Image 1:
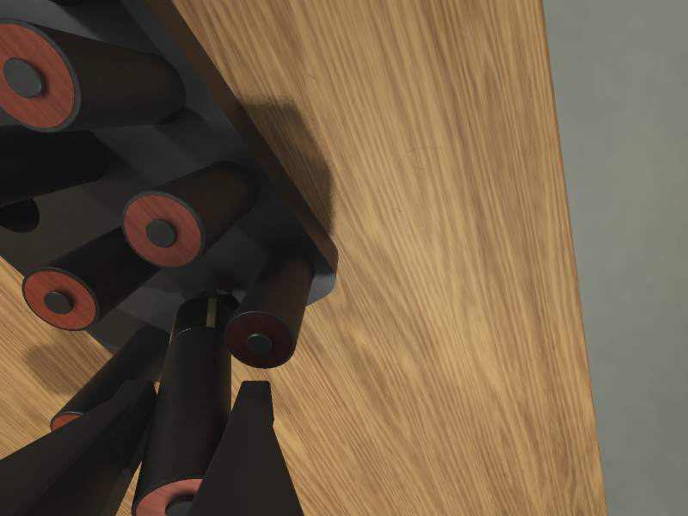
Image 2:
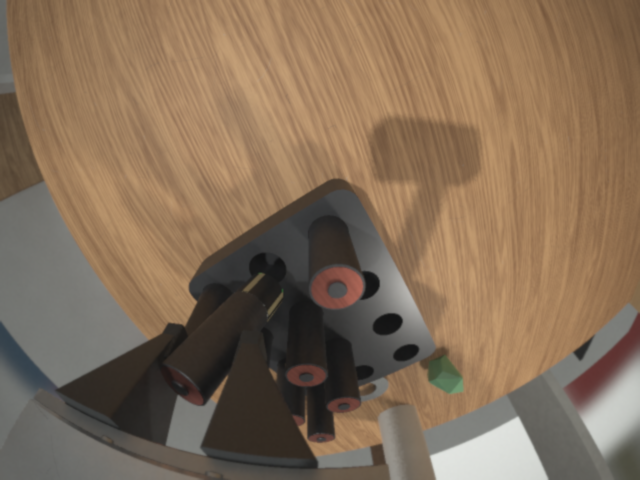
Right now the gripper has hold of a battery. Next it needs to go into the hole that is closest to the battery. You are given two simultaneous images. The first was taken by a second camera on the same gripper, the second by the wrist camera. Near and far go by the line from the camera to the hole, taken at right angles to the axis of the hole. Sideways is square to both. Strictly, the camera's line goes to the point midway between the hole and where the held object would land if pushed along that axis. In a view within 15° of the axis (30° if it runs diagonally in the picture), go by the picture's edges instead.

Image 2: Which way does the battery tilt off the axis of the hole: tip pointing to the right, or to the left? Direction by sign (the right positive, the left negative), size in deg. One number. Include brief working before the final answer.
Tip at (265, 290)
50 mm back along its center line: (211, 352)
If it were straight, that would be at (250, 366)
The difference has a component of 41.8 px to the left
At about 2.57 px/mm, that's 41.8 / 2.57 = 16.3 mm
Its rear end leans asin(16.3 / 50) = 19° that way, so its tip points to the right
So: +19
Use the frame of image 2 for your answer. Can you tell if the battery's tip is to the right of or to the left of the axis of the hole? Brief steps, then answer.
Tip at (265, 290), hole at (267, 269)
Gap along the axis ≈ 13.2 mm
Pushed straight in, it lands at (268, 276)
Its miss has a component of 2.7 px to the right
Scale that way ≈ 1.77 px/mm
Offset = 2.7 / 1.77 = 1.5 mm
So: Right
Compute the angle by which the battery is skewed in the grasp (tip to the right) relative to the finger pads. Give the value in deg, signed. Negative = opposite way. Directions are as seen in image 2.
+17
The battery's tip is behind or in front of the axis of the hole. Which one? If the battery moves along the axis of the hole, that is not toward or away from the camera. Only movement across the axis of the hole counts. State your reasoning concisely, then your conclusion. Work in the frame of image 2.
Image 2: tip at (265, 290), hole at (267, 269)
Image 1: tip at (203, 317), hole at (218, 309)
Let g be the gap along the axis, d the offset away from image 2's camera, and s the offset to the right in image 2
s ≈ 1.5 mm
In image 2 it looks 11.2 mm out along the axis: 0.55 g + 0.84 d - 0.01 s = 11.2
In image 1 it looks 5.3 mm out along the axis: 0.64 g - 0.72 d + 0.26 s = 5.3
Solving: g = 13.1 mm, d = 4.8 mm
So: Behind
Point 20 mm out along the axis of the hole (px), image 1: (199, 337)
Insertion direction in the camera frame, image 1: [0.02, -0.42, 0.91]
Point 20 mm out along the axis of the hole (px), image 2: (262, 290)
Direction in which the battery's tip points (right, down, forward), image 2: [0.27, -0.35, 0.90]
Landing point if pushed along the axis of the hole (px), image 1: (216, 300)
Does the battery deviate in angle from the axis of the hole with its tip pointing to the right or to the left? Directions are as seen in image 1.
Left
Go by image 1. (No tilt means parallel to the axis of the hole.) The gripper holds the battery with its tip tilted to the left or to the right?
The tip is tilted to the left.
